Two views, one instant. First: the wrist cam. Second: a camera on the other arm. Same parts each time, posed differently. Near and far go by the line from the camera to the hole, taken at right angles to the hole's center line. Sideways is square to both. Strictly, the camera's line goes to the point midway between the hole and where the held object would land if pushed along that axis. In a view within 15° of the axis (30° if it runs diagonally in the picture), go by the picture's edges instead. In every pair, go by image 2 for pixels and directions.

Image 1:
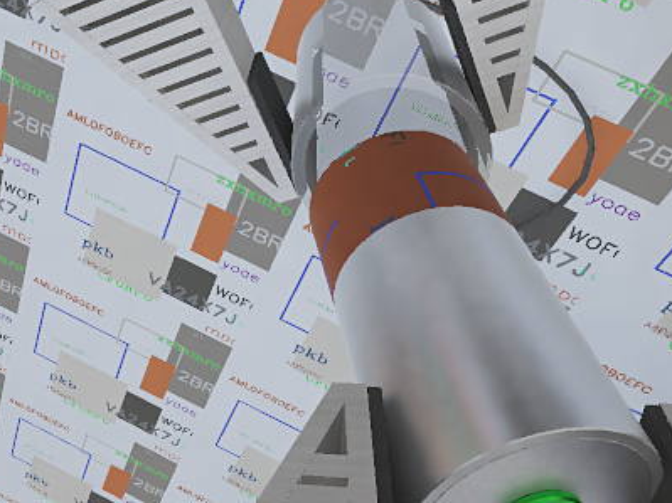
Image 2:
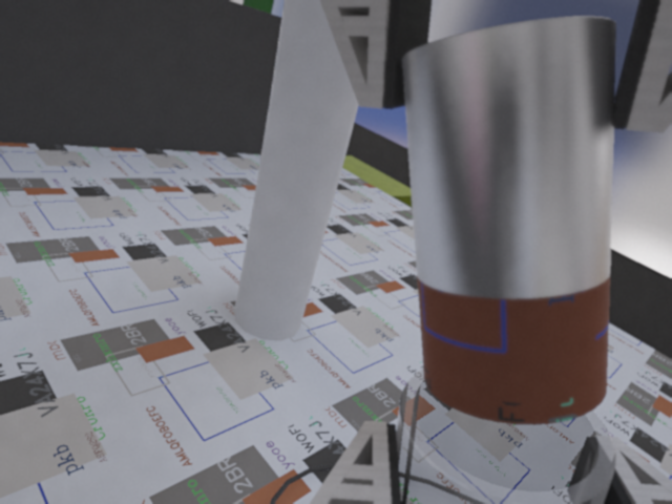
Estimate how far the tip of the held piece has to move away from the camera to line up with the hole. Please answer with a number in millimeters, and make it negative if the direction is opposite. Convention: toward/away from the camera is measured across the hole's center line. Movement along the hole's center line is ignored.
-3.7
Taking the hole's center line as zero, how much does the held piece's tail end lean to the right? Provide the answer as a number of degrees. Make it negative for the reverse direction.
-11.4
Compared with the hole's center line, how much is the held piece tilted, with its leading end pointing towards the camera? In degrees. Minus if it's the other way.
+6.0
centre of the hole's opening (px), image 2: (501, 416)
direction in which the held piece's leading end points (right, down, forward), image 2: [0.10, 0.97, 0.22]

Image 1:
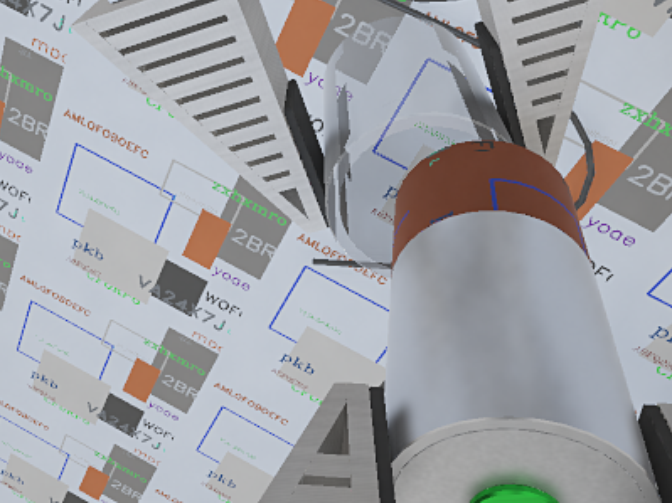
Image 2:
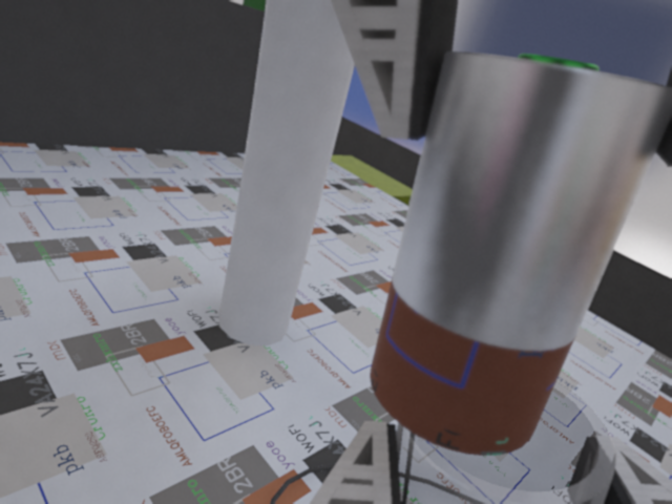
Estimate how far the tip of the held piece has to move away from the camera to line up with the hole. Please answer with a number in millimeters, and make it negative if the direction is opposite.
-0.4
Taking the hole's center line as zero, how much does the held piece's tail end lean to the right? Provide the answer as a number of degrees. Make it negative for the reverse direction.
+7.2
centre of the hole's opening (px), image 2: (501, 416)
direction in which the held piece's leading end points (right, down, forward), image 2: [-0.17, 0.91, 0.39]

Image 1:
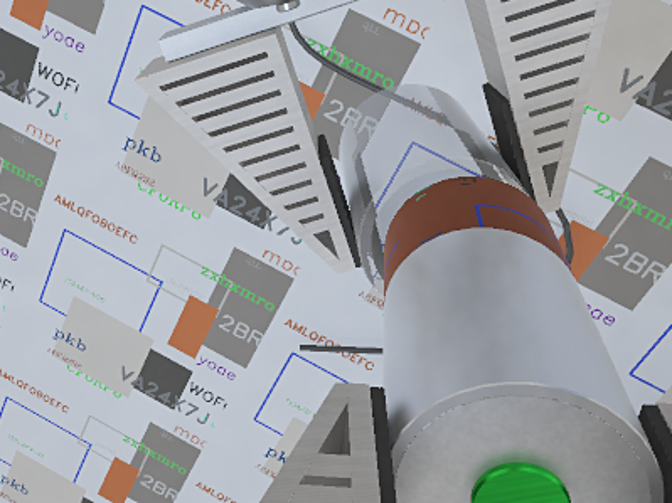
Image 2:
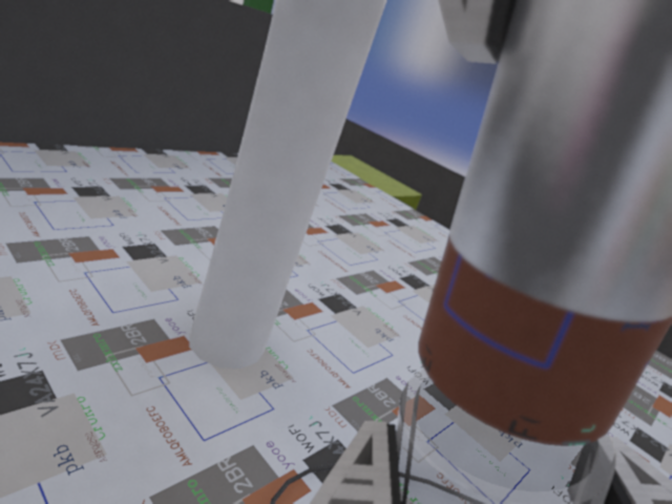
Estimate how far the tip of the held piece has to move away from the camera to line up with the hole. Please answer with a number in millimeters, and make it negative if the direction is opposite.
+5.2
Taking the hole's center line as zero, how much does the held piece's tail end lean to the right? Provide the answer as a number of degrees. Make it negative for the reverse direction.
+7.9
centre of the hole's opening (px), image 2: (501, 416)
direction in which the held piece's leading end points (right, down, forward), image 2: [-0.16, 0.89, 0.43]

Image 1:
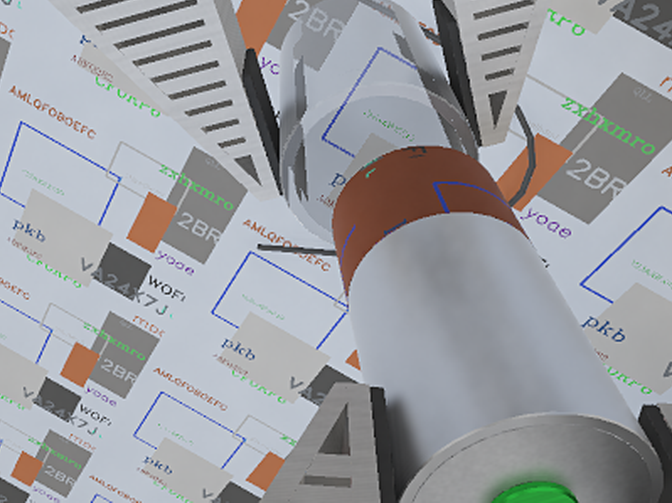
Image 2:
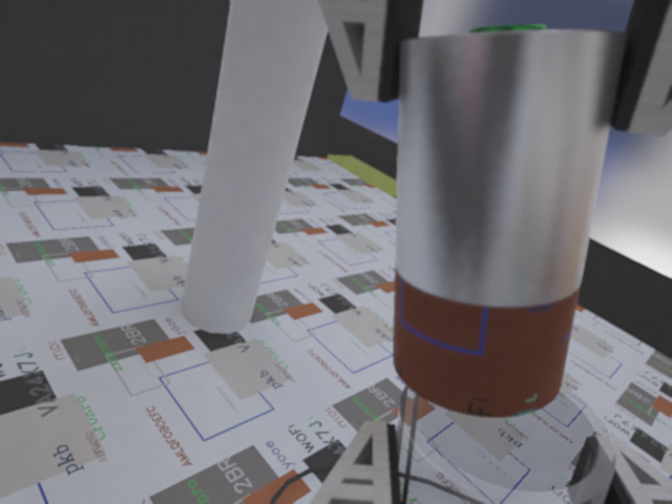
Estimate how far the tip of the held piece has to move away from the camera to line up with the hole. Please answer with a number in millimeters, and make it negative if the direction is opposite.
-5.9
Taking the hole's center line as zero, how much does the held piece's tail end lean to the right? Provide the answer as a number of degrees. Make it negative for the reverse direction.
-3.4
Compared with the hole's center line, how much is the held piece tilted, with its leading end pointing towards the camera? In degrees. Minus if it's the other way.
+0.3
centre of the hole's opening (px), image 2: (501, 416)
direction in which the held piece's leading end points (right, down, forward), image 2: [0.02, 0.93, 0.36]
